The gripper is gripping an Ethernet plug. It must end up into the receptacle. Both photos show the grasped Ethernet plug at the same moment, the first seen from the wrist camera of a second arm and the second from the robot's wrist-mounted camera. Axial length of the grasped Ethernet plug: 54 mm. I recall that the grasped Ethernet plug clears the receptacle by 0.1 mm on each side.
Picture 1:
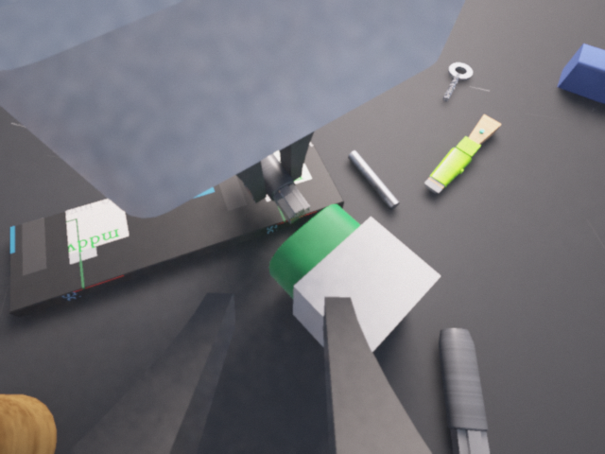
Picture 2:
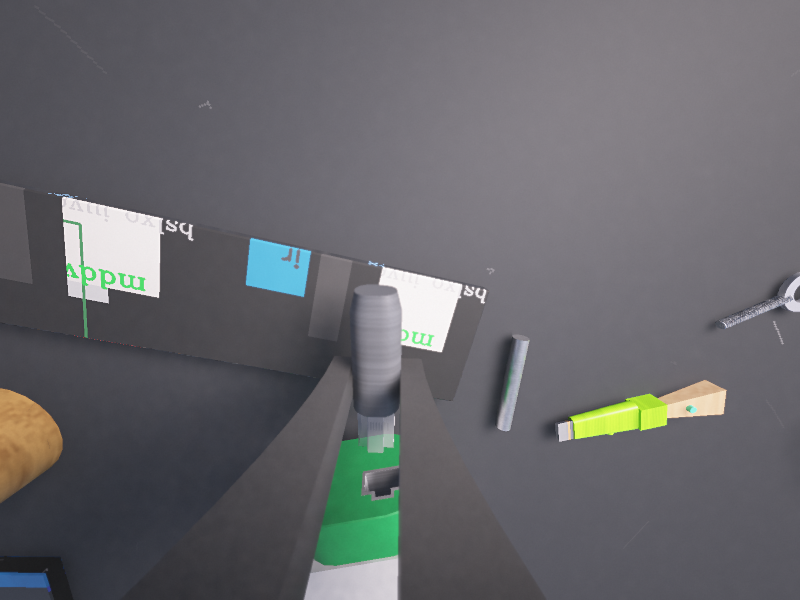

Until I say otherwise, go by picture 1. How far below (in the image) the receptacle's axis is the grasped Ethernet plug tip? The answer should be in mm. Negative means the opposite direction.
2.2
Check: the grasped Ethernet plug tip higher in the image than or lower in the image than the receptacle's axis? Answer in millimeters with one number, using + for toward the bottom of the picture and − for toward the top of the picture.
2.2
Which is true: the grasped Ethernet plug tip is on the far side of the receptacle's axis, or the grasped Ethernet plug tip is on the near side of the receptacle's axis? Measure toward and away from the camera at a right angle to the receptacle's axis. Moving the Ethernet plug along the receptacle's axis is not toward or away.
far side
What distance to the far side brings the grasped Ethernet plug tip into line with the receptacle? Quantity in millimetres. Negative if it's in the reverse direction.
-5.3
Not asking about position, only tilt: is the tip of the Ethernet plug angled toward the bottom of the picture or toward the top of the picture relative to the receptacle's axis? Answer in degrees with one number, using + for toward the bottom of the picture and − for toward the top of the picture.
10.6
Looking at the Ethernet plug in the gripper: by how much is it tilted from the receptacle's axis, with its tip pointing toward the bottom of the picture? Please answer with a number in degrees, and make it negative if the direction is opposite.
10.6
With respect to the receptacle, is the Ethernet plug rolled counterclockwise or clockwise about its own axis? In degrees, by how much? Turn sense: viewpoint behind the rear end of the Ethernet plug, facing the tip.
5.0 degrees clockwise
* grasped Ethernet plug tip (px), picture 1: (300, 215)
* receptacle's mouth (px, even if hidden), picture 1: (317, 225)
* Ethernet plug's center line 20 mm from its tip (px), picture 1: (278, 184)
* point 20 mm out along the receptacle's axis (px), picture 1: (287, 197)
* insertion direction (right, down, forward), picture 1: [0.68, 0.64, -0.34]
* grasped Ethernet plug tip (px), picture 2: (376, 439)
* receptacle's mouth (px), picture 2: (382, 479)
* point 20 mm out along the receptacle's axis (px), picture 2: (372, 430)
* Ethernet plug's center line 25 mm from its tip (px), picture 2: (376, 378)
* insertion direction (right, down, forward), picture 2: [0.15, 0.95, 0.27]
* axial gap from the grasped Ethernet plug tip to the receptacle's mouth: 11.3 mm
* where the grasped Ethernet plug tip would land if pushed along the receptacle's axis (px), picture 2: (382, 465)
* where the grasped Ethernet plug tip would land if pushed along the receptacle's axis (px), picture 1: (316, 230)
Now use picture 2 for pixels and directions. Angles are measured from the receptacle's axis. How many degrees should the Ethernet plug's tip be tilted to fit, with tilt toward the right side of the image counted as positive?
8.6°
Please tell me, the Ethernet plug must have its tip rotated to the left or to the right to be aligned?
To the right.
